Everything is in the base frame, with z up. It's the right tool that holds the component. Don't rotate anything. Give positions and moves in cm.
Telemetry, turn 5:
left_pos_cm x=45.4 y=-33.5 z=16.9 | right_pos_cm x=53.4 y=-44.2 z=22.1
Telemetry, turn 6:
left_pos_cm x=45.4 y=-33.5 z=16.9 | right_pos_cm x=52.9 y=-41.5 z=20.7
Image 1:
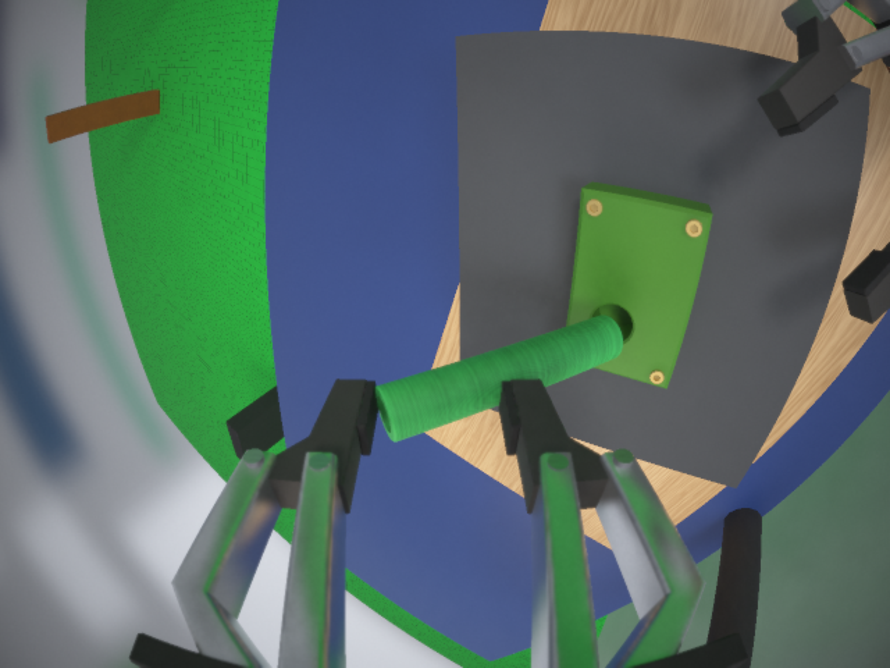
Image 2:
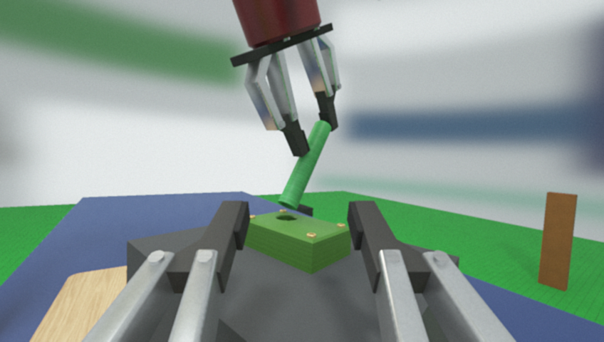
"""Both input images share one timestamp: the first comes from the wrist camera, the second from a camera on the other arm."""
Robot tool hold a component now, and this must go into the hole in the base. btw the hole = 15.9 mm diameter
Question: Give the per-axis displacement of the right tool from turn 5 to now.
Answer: x=-0.5 y=2.7 z=-1.4
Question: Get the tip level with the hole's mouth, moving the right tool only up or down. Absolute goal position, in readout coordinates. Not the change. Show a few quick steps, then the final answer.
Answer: Now at x=52.9 y=-41.5 z=20.7
Move by x=0.0 y=0.0 z=-0.9
x: 52.9 + 0.0 = 52.9
y: -41.5 + 0.0 = -41.5
z: 20.7 - 0.9 = 19.8
=> x=52.9 y=-41.5 z=19.8
